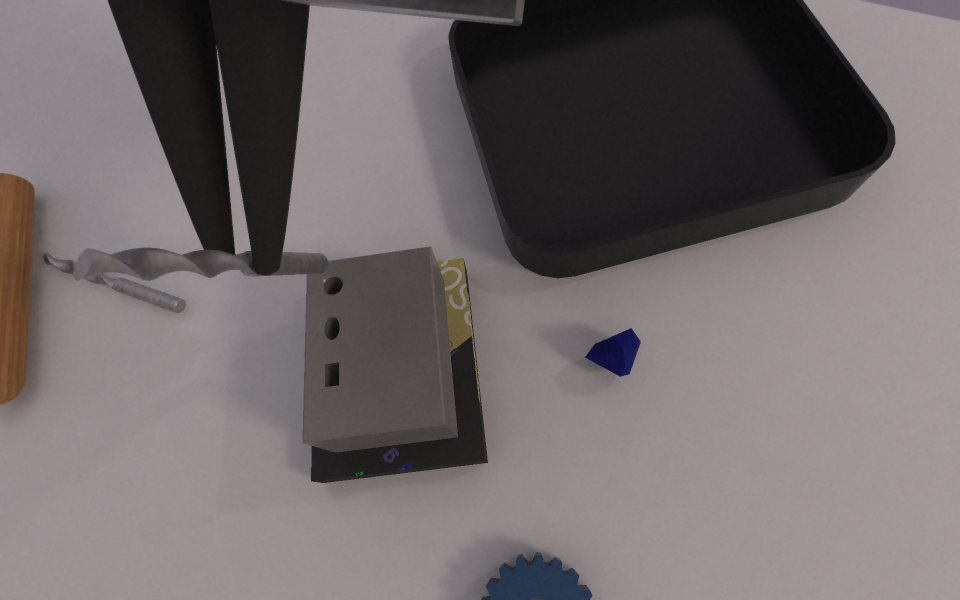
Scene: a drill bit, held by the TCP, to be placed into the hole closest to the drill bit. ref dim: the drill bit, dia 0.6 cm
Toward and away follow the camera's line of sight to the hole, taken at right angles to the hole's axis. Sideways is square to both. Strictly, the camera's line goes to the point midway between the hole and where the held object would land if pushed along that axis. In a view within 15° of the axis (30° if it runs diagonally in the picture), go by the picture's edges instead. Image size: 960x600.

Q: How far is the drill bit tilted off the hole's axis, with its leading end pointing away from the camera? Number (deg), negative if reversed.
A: 14.8

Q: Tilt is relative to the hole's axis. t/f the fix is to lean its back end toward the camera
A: false

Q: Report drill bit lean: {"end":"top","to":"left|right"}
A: {"end":"top","to":"left"}

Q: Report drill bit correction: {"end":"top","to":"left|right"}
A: {"end":"top","to":"right"}
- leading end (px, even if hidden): (320, 263)
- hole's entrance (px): (332, 285)
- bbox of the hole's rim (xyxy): [322, 276, 341, 294]
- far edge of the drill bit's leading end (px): (314, 258)
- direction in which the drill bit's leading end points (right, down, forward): [0.22, -0.07, 0.97]

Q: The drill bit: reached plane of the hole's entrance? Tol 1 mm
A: no
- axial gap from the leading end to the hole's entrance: 14.5 mm
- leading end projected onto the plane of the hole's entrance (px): (337, 283)
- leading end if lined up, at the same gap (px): (314, 264)
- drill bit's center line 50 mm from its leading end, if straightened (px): (226, 154)
